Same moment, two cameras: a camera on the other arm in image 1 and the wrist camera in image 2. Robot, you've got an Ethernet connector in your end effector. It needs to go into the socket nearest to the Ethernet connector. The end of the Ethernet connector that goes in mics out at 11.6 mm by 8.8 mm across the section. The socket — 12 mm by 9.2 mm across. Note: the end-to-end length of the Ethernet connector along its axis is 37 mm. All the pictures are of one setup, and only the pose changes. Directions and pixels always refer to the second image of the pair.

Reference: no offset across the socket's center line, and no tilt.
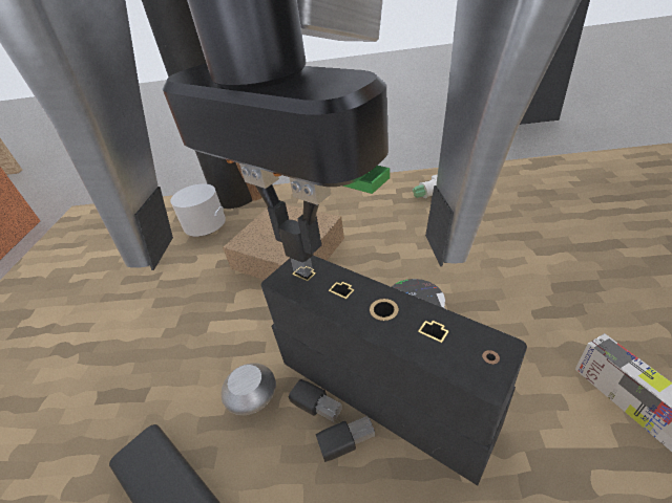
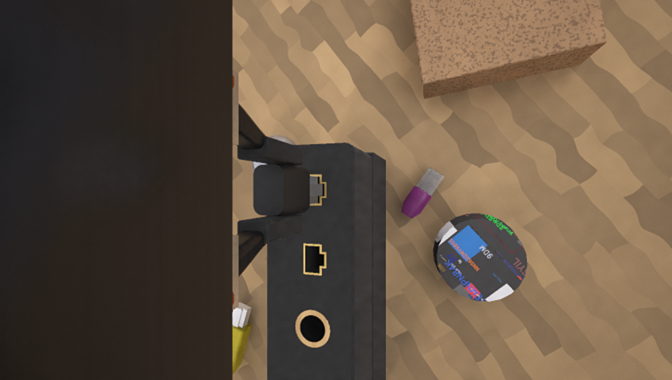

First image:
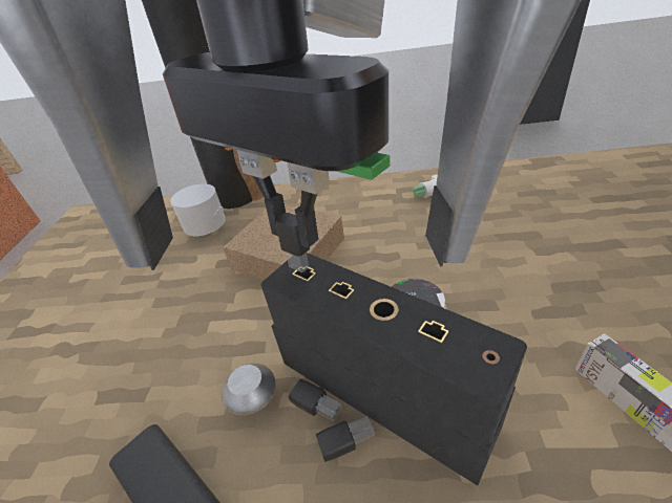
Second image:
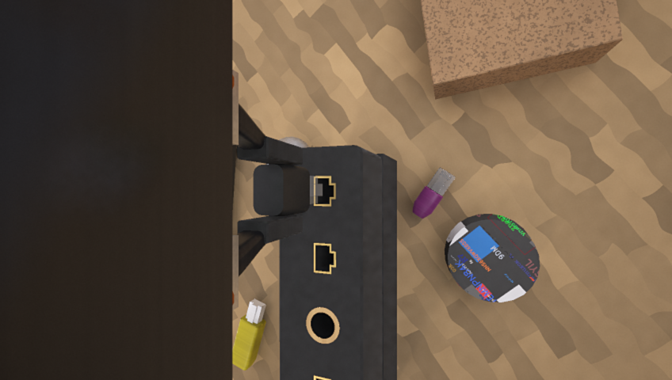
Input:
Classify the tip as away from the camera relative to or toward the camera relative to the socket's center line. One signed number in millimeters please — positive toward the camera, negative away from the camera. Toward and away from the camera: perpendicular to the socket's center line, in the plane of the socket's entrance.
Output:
-2
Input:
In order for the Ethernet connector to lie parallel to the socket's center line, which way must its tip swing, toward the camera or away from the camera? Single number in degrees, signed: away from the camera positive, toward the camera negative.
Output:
-3
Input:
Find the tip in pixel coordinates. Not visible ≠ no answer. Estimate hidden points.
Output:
[310, 190]
